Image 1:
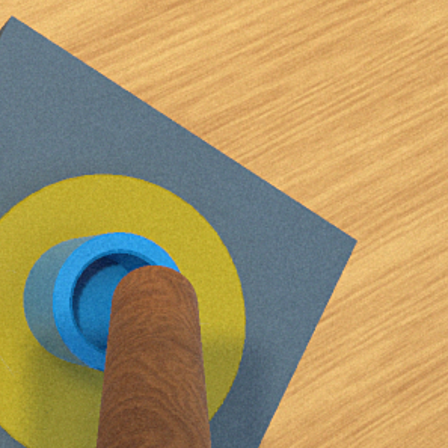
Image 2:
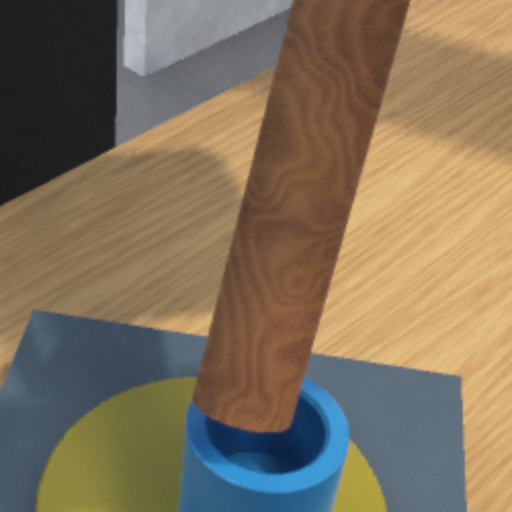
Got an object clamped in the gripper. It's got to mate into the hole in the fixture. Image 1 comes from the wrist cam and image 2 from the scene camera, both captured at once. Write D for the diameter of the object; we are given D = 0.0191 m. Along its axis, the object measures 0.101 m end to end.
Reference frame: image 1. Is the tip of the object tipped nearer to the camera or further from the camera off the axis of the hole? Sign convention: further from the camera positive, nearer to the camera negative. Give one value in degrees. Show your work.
Tip at (154, 306)
50 mm back along its center line: (154, 415)
If it were straight, that would be at (250, 312)
The difference has a component of 76.4 px nearer to the camera
At about 5.26 px/mm, that's 76.4 / 5.26 = 14.5 mm
Its back end leans asin(14.5 / 50) = 17° that way, so its tip points further from the camera
=> 17

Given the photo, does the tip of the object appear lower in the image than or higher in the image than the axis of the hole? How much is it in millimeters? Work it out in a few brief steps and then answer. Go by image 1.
Tip at (154, 306), hole at (122, 303)
Gap along the axis ≈ 5.6 mm
Pushed straight in, it lands at (146, 305)
Its miss has a component of 0.4 px toward the bottom of the picture
Scale that way ≈ 4.47 px/mm
Offset = 0.4 / 4.47 = 0.1 mm
=> 0.1 mm lower

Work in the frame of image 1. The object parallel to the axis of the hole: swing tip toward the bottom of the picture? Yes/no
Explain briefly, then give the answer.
Tip at (154, 306)
50 mm back along its center line: (154, 415)
If it were straight, that would be at (250, 312)
The difference has a component of 108.7 px toward the bottom of the picture
At about 5.69 px/mm, that's 108.7 / 5.69 = 19.1 mm
Its back end leans asin(19.1 / 50) = 22° that way, so its tip points toward the top of the picture
=> Yes

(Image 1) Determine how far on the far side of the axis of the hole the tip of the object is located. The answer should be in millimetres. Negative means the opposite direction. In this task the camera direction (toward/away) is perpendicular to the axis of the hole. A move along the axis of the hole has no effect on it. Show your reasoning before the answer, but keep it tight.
Image 1: tip at (154, 306), hole at (122, 303)
Image 2: tip at (241, 410), hole at (267, 425)
Let g be the gap along the axis, d the offset away from image 1's camera, and s the offset downward in image 1
s ≈ 0.1 mm
In image 1 it looks 7.2 mm out along the axis: 0.3 g + 0.95 d = 7.2
In image 2 it looks 1.9 mm out along the axis: 0.66 g - 0.32 d + 0.68 s = 1.9
Solving: g = 5.6 mm, d = 5.8 mm
=> 5.8
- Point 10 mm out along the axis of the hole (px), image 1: (136, 304)
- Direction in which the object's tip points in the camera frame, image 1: [-0.04, -0.48, 0.88]
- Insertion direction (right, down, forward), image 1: [-0.38, -0.12, 0.92]
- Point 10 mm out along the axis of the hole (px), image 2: (273, 389)
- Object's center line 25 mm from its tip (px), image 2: (274, 285)
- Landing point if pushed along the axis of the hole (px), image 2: (238, 429)

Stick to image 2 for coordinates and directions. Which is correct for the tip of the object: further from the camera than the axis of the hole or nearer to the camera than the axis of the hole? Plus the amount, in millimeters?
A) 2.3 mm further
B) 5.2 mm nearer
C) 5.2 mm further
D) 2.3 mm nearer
D

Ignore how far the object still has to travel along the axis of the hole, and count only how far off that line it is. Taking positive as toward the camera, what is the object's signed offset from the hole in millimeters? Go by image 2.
+2.3 mm

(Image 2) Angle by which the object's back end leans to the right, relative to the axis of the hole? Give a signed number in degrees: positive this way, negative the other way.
6

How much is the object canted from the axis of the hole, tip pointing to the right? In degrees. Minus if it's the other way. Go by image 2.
-6
